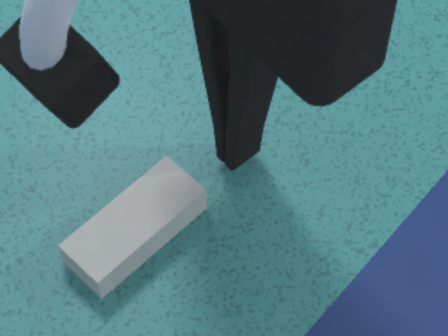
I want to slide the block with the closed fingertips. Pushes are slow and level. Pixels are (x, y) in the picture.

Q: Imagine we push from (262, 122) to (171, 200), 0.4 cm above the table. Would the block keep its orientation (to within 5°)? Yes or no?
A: Yes
